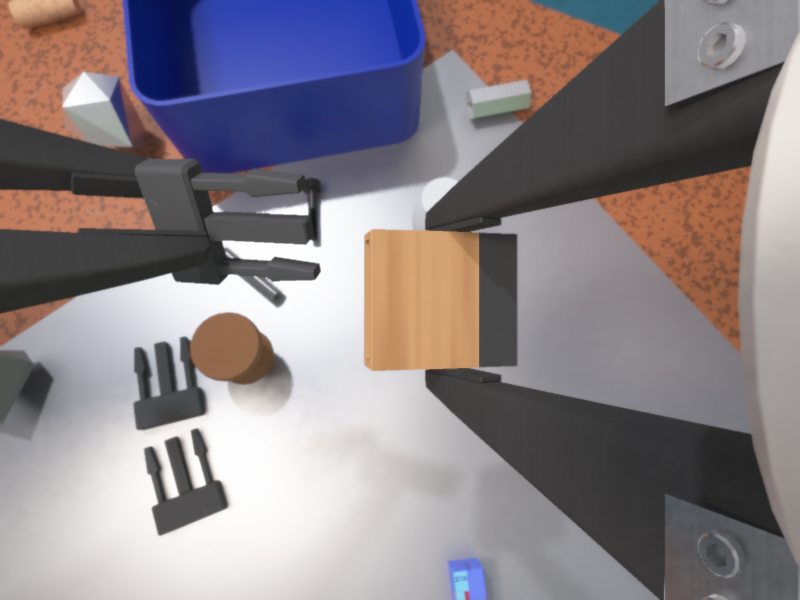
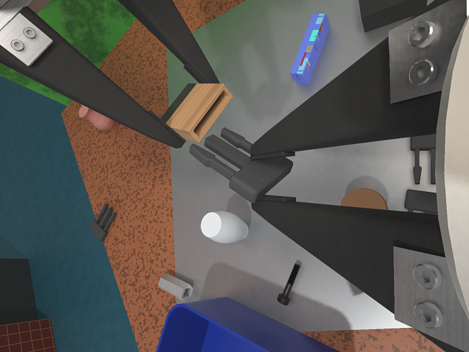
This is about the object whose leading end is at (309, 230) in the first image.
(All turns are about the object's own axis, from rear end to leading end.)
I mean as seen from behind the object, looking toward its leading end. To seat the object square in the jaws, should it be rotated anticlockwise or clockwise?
Clockwise

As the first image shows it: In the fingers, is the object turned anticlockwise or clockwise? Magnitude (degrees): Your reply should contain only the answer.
Clockwise, 30°

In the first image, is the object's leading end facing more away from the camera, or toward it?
Toward

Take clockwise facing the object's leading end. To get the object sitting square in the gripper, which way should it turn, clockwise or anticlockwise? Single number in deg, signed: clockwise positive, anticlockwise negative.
-30

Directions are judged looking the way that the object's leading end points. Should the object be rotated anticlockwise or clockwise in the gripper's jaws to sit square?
Clockwise
